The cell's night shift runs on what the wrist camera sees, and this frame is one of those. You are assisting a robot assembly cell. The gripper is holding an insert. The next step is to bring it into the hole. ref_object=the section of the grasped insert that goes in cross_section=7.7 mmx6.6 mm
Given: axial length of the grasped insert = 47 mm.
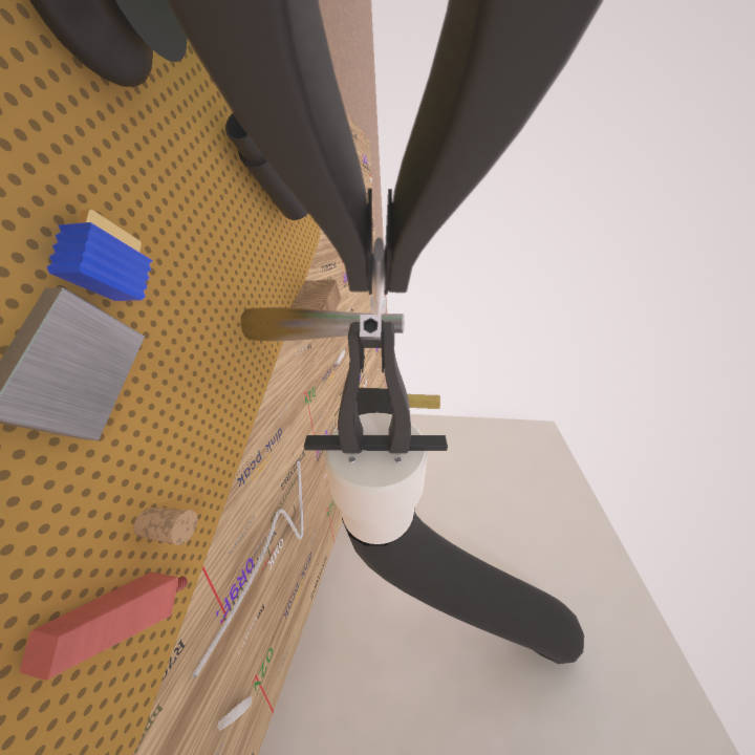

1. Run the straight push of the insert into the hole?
No. Move the insert 4.4 mm left and 1.1 mm farther from the camera. Then push it straight in.
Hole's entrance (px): (370, 325)
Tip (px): (377, 308)
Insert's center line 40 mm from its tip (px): (378, 261)
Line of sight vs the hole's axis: 19 degrees
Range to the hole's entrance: 16.7 cm
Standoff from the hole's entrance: 26.0 mm
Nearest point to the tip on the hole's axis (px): (368, 307)
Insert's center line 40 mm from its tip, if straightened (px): (375, 261)
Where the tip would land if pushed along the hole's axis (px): (378, 326)
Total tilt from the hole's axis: 1 degree
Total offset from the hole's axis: 4.5 mm
